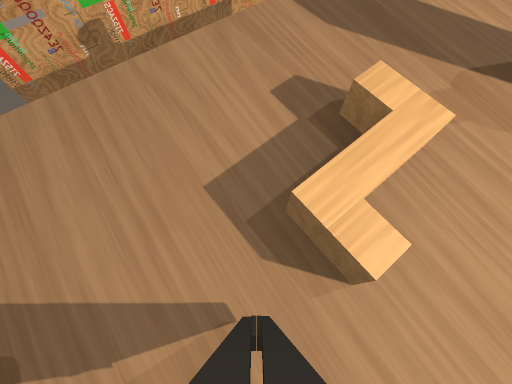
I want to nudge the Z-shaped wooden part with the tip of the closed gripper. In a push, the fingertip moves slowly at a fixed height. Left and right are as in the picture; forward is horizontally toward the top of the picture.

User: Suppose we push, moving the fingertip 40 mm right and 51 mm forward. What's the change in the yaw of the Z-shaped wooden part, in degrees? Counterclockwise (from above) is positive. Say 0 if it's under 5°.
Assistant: 0

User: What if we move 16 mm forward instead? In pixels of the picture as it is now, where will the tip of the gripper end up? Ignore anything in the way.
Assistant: [256, 289]
